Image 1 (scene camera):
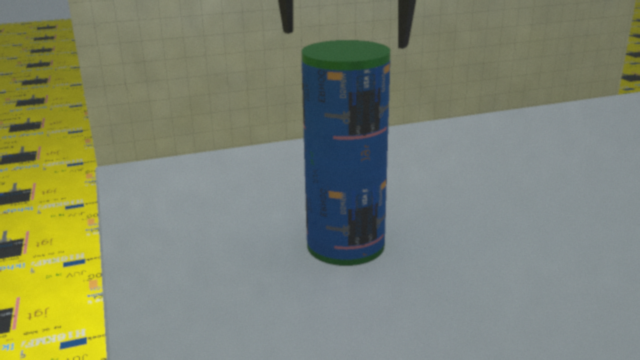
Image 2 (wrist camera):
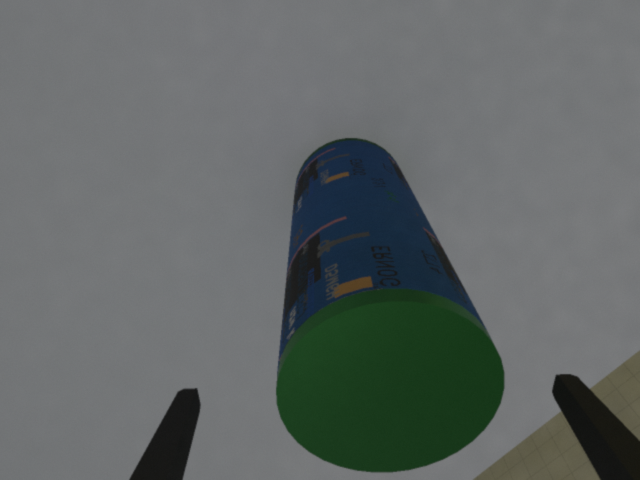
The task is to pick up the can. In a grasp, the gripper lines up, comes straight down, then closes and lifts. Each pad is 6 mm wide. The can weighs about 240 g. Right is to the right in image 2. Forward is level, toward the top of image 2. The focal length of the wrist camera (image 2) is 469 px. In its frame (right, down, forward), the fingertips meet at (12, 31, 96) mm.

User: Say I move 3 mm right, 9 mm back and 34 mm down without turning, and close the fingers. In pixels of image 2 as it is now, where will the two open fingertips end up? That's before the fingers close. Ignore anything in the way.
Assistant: (239, 328) and (501, 318)

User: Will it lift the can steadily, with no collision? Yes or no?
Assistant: Yes
